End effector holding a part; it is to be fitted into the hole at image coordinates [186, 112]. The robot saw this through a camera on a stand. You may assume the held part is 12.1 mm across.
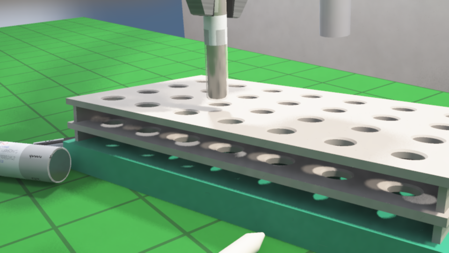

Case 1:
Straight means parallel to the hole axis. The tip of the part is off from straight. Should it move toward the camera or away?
toward

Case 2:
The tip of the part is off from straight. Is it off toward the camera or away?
away

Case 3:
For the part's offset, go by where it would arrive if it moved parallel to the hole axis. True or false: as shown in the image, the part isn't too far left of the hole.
True

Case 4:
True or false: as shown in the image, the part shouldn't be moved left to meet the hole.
False

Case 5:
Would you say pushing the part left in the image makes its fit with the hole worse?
No

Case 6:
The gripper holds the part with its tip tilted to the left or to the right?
The tip is tilted to the right.

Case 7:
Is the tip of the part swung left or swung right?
It's swung right.
